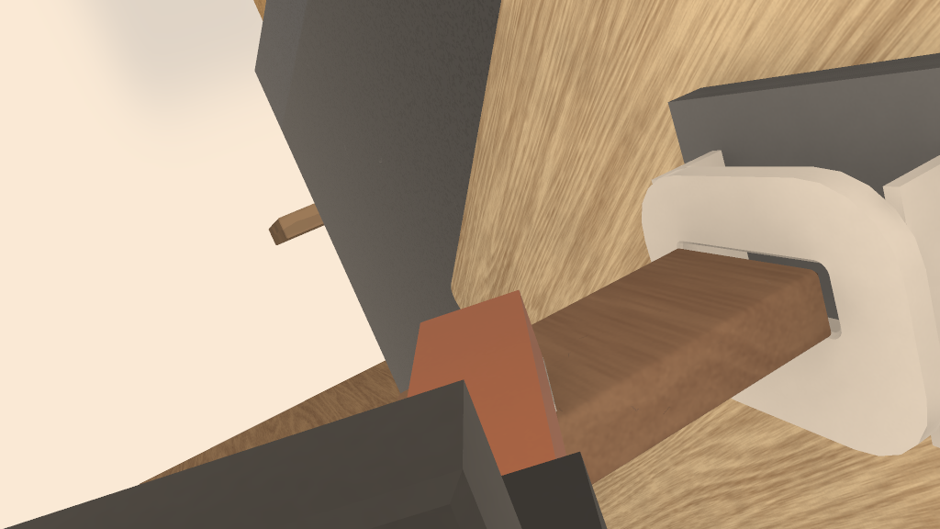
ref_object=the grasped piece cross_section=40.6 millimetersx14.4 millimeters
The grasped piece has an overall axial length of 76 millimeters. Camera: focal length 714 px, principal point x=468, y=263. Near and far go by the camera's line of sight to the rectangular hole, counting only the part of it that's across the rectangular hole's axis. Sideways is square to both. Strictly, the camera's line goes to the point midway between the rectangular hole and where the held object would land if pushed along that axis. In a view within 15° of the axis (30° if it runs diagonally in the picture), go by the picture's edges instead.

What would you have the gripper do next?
It's lined up and straight, so slide it straight in.

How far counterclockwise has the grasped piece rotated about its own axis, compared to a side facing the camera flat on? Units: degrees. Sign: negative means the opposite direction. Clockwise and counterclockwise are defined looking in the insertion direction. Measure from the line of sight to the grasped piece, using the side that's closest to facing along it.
-29.3
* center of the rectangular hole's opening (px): x=749, y=285
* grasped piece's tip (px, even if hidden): x=749, y=285
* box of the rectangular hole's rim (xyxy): [677, 244, 838, 336]
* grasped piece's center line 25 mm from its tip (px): x=658, y=337
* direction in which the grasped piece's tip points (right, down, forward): [0.86, -0.41, 0.31]
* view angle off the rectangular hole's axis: 53.8°
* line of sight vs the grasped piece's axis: 53.8°
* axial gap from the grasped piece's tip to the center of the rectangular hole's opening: 0.1 mm
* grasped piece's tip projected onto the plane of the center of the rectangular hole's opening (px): x=749, y=285
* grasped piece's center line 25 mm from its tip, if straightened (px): x=658, y=337
